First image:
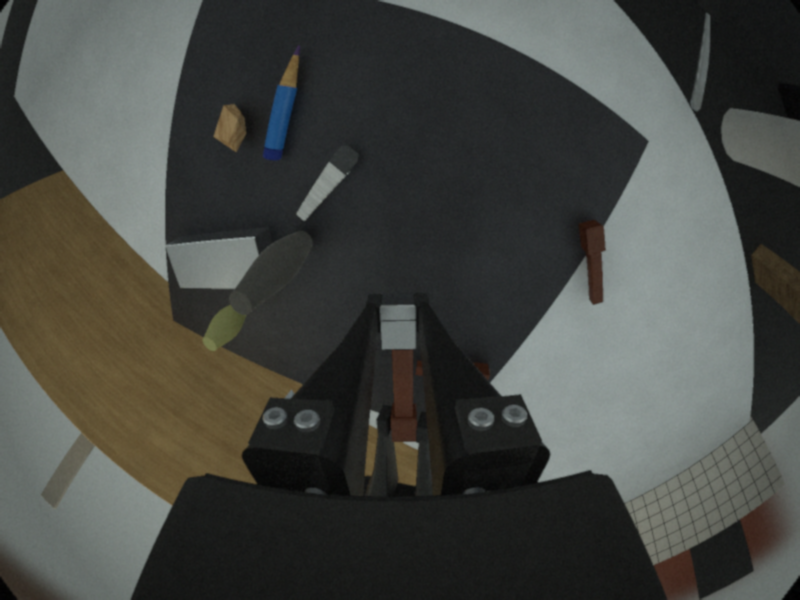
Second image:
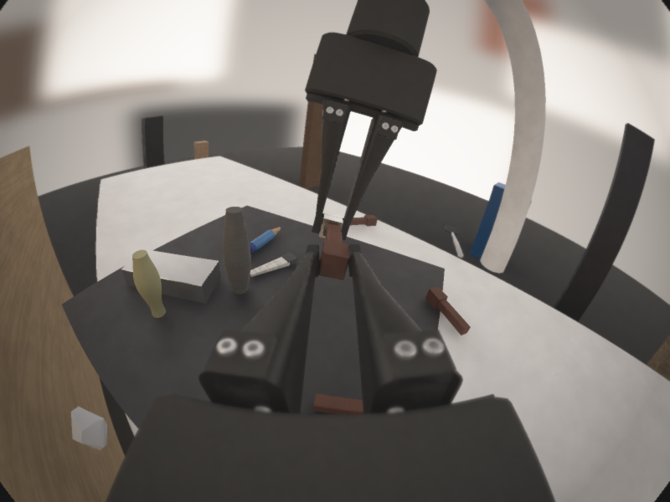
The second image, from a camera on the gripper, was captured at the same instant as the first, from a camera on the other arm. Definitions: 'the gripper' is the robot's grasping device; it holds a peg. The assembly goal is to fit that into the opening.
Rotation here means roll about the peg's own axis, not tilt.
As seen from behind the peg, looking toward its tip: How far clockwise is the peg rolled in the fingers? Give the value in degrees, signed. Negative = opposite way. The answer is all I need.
14

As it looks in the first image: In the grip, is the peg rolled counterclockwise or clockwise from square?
Counterclockwise

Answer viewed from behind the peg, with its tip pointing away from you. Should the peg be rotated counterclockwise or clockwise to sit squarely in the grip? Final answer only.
Counterclockwise
